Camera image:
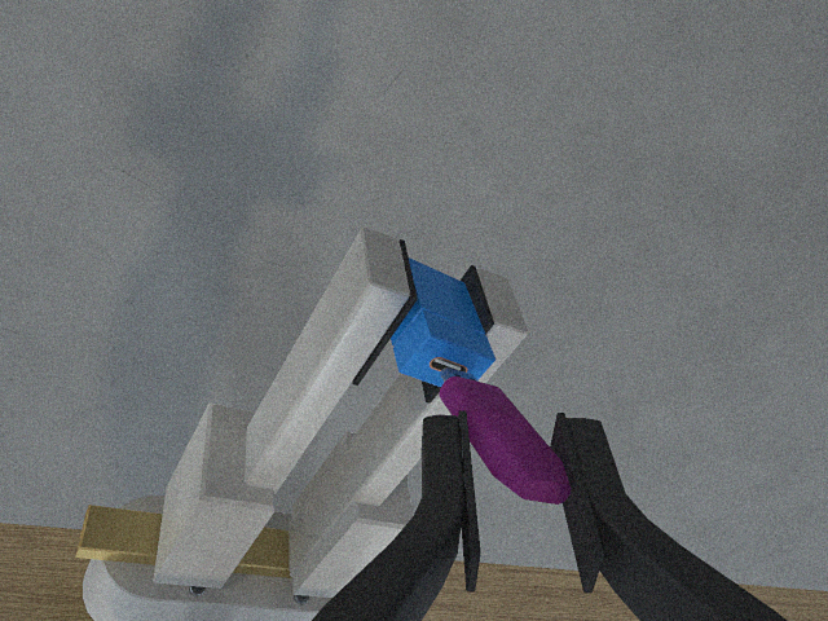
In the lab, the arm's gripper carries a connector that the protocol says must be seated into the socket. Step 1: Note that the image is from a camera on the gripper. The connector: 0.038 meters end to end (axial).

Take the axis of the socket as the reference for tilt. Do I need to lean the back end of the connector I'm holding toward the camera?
No.
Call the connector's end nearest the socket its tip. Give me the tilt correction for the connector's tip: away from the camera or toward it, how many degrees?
Toward the camera, 11°
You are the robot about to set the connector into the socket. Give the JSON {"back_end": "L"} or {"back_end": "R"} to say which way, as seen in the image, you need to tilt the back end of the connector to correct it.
{"back_end": "L"}
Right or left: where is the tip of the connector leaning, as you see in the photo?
left
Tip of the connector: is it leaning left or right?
Left.
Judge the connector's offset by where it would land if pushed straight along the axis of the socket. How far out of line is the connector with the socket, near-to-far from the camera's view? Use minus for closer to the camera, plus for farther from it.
+1.3 mm
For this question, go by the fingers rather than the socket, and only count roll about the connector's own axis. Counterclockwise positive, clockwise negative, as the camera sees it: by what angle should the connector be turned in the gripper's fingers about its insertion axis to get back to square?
23°
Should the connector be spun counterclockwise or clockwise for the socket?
Clockwise
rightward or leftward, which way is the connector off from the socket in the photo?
rightward
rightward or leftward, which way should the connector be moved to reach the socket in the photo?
leftward
